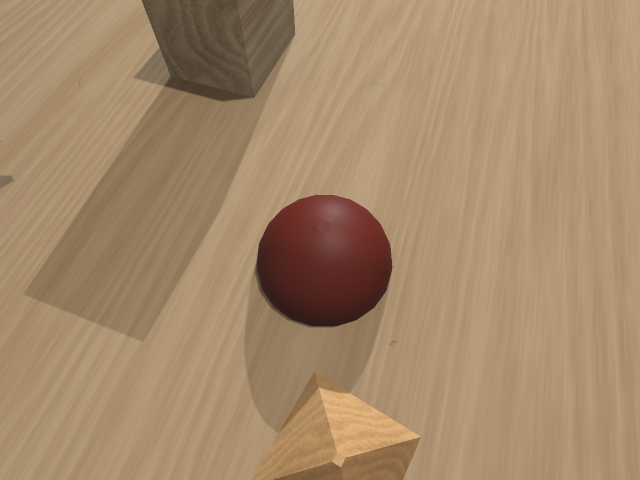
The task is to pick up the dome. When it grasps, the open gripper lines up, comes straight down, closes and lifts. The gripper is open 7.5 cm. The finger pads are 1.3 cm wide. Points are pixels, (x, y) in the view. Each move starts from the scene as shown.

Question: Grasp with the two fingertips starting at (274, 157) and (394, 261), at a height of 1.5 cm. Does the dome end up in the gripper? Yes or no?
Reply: No

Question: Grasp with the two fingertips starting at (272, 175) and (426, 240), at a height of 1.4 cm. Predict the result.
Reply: It slips out of the fingers as they lift.
